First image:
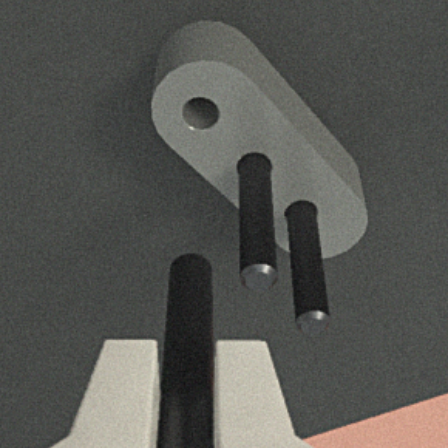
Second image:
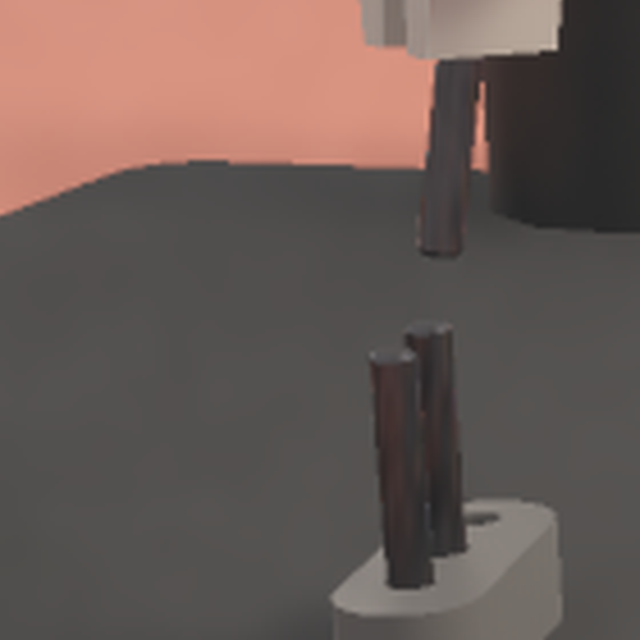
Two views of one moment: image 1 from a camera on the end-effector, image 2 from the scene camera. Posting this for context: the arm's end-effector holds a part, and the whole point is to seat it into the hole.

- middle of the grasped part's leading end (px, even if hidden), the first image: (191, 268)
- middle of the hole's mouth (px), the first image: (200, 114)
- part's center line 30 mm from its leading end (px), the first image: (186, 422)
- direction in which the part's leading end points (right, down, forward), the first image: [-0.07, -0.61, 0.79]
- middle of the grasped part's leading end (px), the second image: (438, 256)
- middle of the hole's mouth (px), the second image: (476, 518)
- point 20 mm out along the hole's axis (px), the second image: (465, 369)
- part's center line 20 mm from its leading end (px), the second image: (455, 97)
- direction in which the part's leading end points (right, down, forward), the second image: [-0.12, 0.94, 0.33]
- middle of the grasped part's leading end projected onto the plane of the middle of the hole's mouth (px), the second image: (458, 521)
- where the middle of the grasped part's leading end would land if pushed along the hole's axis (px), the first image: (198, 127)
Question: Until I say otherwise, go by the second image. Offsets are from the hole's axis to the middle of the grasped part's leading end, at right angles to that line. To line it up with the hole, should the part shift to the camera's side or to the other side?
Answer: the other side
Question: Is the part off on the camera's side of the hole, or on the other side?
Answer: the camera's side
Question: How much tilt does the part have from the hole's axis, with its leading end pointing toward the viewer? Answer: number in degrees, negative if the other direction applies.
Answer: +4.5
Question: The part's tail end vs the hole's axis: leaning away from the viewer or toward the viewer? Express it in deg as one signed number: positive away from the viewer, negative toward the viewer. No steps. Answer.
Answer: +4.5
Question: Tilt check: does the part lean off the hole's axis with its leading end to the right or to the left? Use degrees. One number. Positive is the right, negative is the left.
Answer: -10.3
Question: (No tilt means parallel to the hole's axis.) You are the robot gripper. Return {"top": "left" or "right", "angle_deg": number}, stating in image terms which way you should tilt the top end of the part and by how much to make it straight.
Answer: {"top": "left", "angle_deg": 10.3}
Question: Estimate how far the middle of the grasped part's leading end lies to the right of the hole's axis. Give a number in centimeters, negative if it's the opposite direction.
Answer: -0.24
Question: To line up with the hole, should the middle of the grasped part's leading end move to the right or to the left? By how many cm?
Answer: right, 0.24 cm
